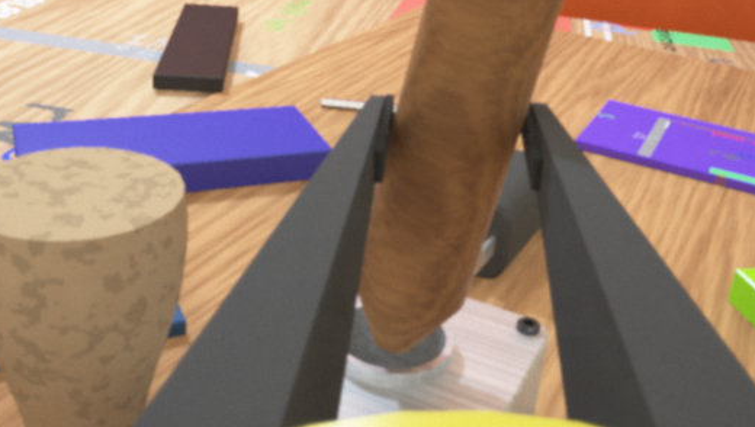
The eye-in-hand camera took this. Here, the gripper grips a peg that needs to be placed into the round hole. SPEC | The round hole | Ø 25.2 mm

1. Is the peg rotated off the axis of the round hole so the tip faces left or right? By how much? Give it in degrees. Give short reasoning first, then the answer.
Tip at (392, 340)
50 mm back along its center line: (452, 138)
If it were straight, that would be at (414, 131)
The difference has a component of 38.5 px right
At about 5.0 px/mm, that's 38.5 / 5.0 = 7.7 mm
Its top leans asin(7.7 / 50) = 9° that way, so its tip points left
So: Left, 9°
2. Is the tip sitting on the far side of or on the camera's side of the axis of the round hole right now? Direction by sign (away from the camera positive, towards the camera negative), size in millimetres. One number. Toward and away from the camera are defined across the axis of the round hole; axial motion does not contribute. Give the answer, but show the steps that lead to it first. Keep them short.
Tip at (392, 340), round hole at (391, 334)
Gap along the axis ≈ 2.0 mm
Pushed straight in, it lands at (391, 348)
Its miss has a component of 14.0 px towards the camera
Scale that way ≈ 2.66 px/mm
Offset = 14.0 / 2.66 = 5.3 mm
So: -5.3
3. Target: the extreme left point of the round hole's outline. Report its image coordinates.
(336, 328)
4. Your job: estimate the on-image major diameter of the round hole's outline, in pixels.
111 px
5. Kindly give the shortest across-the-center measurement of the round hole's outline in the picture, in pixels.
65 px
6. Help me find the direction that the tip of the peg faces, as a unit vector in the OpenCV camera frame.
[-0.25, 0.90, 0.36]
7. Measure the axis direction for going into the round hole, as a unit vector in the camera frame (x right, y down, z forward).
[-0.10, 0.93, 0.37]
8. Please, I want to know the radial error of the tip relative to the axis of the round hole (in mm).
5.3 mm
